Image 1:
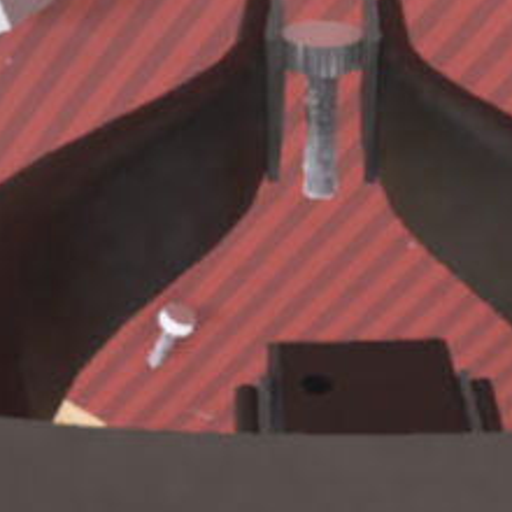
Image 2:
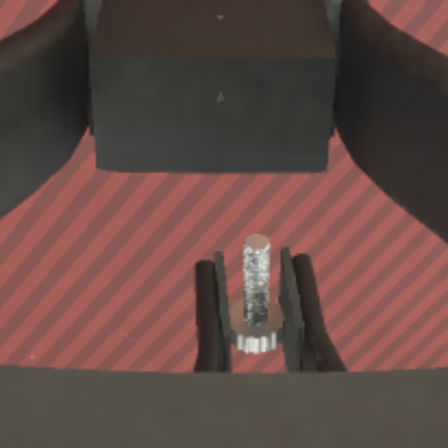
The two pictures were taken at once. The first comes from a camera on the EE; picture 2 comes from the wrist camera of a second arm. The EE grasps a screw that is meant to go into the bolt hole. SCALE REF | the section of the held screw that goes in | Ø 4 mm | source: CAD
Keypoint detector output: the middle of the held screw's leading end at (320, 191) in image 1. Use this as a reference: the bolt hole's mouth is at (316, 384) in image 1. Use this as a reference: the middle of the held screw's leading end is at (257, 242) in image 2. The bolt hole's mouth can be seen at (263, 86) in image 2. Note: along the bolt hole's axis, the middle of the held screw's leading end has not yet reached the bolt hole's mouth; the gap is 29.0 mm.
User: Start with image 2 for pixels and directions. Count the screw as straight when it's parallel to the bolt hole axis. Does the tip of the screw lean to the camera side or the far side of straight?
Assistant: It leans to the camera side, by 2°.
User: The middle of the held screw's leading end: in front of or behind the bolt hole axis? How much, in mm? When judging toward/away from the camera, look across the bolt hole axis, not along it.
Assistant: 2.4 mm behind
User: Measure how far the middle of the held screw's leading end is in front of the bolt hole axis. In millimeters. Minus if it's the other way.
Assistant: -2.4
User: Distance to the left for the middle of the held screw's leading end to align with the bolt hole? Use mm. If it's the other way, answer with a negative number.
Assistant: 0.1
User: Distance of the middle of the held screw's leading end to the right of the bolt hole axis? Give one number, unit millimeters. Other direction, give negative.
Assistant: 0.1
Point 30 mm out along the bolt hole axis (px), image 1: (324, 193)
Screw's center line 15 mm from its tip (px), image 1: (321, 77)
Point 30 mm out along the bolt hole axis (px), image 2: (255, 257)
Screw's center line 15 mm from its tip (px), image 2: (255, 309)
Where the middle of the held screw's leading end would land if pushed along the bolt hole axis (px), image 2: (264, 77)
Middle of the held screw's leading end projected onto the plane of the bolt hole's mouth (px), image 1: (313, 372)
